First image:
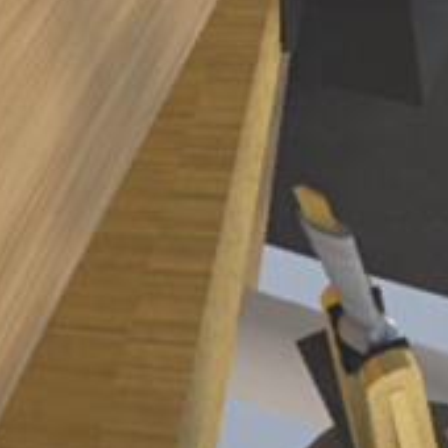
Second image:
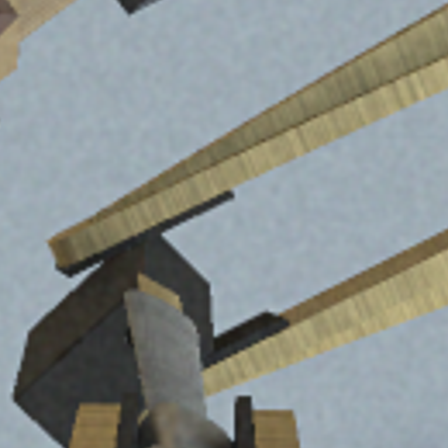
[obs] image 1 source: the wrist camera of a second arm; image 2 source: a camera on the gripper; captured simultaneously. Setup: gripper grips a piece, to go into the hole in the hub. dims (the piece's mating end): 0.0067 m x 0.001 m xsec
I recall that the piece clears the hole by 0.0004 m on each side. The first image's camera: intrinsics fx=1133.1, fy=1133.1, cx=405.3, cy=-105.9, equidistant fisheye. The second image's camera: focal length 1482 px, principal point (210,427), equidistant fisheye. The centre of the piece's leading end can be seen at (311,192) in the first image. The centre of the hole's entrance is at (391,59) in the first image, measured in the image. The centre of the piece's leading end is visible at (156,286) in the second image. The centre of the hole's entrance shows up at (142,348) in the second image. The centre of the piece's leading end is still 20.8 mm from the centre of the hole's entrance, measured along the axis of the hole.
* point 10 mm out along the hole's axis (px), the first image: (397,101)
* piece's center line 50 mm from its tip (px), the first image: (373,342)
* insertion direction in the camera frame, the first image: [-0.09, -0.75, -0.66]
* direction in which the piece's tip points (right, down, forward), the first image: [-0.17, -0.77, -0.62]
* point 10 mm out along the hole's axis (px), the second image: (140,374)
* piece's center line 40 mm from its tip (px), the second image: (179,429)
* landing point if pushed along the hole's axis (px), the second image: (158,239)
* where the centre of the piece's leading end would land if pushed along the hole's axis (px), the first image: (289,112)

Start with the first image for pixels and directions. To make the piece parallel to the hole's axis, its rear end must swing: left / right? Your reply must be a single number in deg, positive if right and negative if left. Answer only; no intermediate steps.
-4.4

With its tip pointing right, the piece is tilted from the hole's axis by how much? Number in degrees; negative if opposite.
-4.4

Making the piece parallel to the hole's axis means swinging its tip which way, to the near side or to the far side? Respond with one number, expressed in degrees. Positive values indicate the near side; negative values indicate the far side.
3.5

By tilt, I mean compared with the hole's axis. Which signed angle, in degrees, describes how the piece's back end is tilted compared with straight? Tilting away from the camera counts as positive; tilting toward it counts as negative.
-3.5°

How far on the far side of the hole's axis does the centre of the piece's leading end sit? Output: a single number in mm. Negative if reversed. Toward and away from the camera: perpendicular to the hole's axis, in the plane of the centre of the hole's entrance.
-6

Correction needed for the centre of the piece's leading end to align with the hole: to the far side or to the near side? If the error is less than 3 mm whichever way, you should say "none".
far side

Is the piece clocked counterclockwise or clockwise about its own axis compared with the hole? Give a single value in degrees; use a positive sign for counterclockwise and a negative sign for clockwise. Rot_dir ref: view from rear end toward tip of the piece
13.2

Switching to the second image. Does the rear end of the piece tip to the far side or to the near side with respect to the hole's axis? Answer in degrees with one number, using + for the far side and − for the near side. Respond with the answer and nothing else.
3.3

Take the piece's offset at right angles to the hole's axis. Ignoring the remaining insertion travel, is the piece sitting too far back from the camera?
No.

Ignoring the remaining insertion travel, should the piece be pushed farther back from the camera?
Yes.
